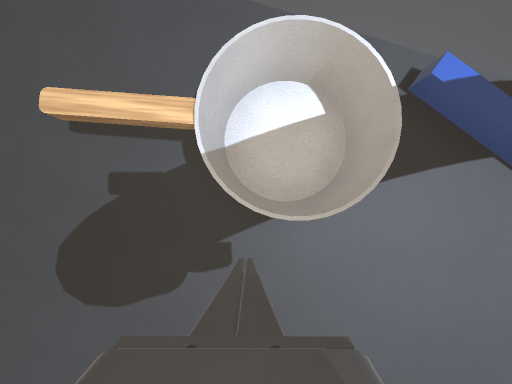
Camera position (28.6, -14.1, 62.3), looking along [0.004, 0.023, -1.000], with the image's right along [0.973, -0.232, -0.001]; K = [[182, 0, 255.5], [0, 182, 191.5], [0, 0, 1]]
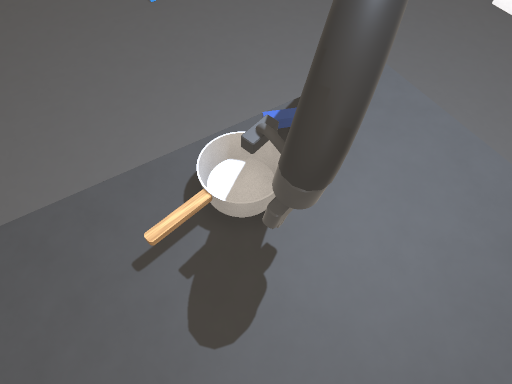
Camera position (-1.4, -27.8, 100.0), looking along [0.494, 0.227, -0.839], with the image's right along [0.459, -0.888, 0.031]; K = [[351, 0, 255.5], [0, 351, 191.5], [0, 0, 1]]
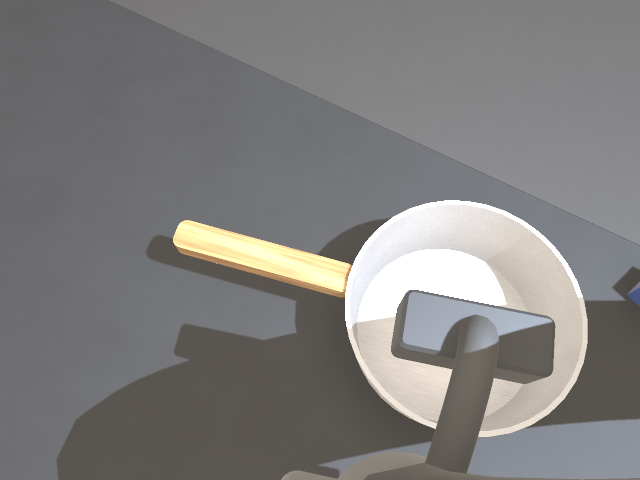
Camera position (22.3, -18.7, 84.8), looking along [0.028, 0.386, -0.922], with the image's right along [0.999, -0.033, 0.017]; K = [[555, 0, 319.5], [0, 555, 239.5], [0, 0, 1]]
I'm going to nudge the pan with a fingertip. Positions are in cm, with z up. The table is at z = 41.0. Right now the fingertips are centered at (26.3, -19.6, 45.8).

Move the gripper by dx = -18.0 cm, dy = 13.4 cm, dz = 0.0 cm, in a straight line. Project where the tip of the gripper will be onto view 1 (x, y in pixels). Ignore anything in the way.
(19, 163)

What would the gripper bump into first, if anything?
Nothing
